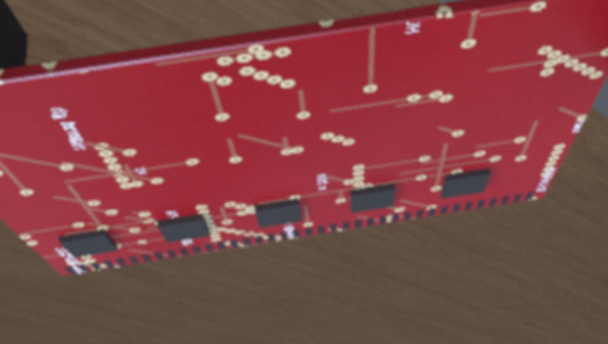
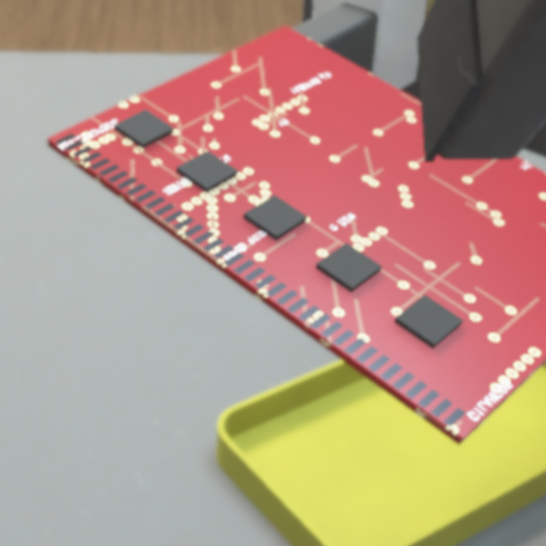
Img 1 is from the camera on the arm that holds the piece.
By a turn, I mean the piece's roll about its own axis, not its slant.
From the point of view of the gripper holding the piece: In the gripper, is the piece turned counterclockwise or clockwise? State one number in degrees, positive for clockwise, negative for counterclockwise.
-10
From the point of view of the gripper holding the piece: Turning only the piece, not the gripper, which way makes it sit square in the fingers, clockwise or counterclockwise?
Clockwise
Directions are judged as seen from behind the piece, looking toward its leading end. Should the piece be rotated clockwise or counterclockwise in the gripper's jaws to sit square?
Clockwise
